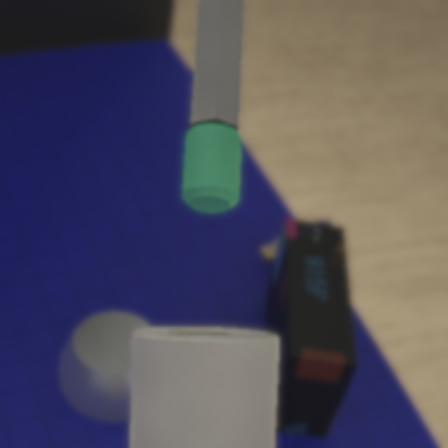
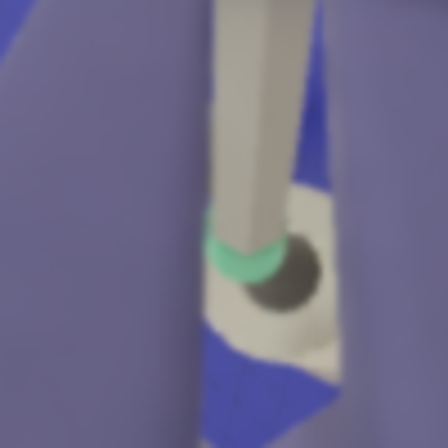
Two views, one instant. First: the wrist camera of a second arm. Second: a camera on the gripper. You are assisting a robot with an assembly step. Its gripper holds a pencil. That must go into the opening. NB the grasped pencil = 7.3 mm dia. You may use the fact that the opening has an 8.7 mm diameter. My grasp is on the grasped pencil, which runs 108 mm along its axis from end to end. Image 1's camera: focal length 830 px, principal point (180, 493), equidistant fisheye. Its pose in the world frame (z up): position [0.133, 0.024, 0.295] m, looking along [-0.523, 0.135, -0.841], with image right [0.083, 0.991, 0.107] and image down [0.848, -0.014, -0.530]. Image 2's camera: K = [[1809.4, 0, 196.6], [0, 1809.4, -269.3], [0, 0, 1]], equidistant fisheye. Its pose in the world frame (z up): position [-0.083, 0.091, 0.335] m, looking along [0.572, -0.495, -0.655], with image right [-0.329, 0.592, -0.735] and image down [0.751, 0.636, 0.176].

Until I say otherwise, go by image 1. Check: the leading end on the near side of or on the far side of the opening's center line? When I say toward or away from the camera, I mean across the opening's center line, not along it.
Far side
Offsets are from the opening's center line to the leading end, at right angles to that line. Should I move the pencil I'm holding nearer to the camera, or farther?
I should move it nearer.
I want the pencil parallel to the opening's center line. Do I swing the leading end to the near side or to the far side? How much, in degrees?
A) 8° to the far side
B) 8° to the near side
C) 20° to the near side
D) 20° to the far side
D
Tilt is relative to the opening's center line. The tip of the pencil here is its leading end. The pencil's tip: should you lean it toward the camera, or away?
away
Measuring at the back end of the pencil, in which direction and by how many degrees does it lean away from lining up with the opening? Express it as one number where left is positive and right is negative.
-2°
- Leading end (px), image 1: (210, 205)
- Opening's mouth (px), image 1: (205, 332)
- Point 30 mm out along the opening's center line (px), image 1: (211, 97)
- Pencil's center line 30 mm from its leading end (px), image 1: (220, 18)
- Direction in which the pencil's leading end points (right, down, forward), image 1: [-0.06, 1.00, -0.08]
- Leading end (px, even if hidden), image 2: (245, 248)
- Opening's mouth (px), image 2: (281, 271)
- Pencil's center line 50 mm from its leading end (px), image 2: (259, 63)
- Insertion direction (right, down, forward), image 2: [0.33, 0.37, 0.87]
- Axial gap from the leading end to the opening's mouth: 16.2 mm
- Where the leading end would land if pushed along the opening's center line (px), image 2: (292, 265)
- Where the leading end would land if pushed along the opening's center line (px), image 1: (206, 331)
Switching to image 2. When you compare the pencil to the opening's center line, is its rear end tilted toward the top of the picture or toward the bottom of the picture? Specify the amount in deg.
Up, 15°
